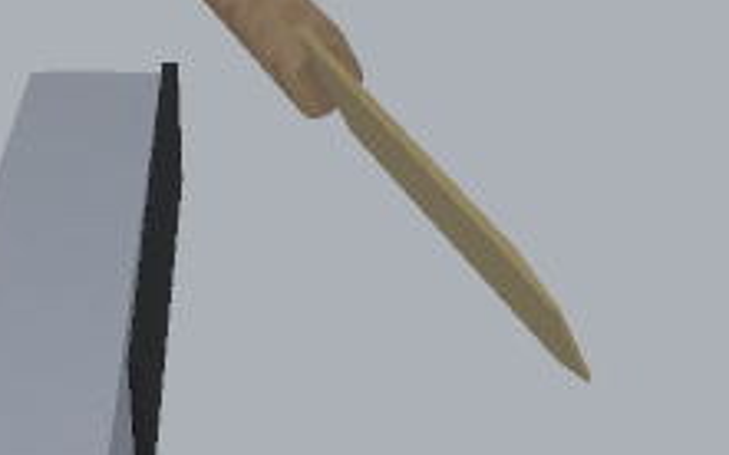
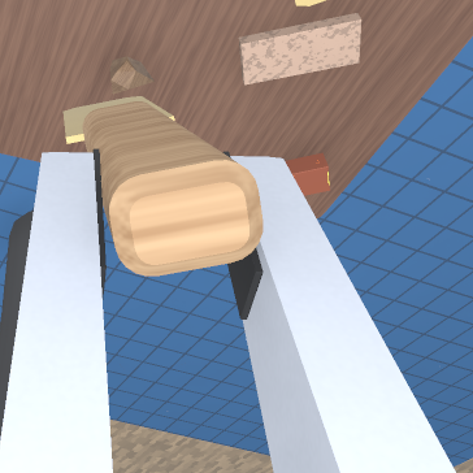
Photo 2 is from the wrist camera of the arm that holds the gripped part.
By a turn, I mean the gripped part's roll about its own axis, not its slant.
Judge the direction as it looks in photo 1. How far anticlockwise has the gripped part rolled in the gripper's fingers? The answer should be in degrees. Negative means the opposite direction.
-12

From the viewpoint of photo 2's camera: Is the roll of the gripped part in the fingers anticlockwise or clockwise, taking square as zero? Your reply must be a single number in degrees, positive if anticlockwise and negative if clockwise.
12

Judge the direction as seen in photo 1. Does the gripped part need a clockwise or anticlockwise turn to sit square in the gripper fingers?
anticlockwise

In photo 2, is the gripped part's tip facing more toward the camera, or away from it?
away
